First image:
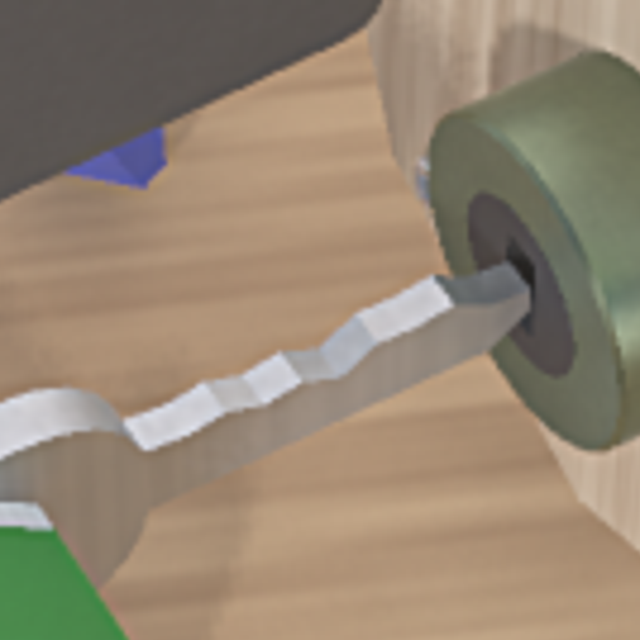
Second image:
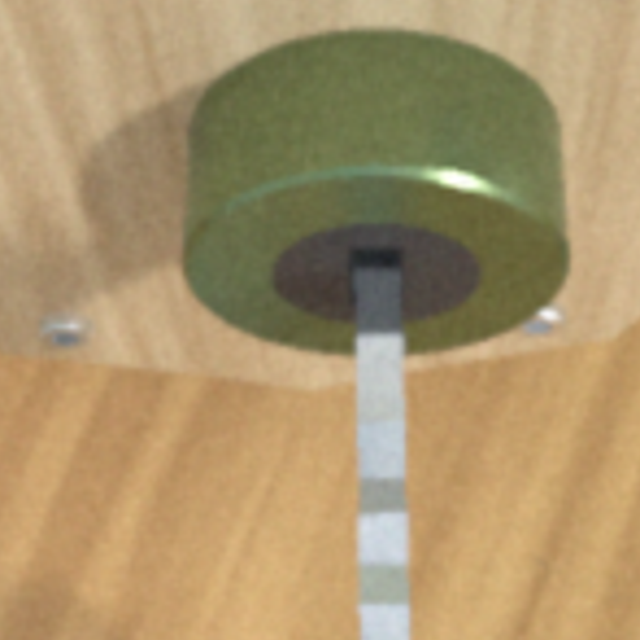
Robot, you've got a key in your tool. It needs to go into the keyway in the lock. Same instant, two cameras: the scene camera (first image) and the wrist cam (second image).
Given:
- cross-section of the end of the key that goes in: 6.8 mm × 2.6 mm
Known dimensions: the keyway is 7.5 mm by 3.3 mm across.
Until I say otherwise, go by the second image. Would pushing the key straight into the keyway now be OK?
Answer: Yes. It's lined up and straight, so guide it straight in.
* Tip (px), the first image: [519, 285]
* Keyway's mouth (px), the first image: [520, 285]
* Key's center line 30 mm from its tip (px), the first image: [103, 480]
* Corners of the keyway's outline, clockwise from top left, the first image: [509, 231], [536, 267], [531, 338], [504, 302]
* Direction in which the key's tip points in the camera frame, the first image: [0.88, -0.40, 0.25]
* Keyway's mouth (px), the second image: [376, 276]
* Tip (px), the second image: [377, 277]
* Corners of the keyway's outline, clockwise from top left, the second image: [347, 246], [403, 246], [402, 304], [351, 305]
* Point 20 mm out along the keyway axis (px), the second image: [379, 583]
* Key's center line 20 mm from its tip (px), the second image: [384, 585]
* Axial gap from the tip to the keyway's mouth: 0 mm
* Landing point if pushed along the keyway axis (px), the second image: [377, 275]
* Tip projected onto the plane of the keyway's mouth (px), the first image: [521, 284]
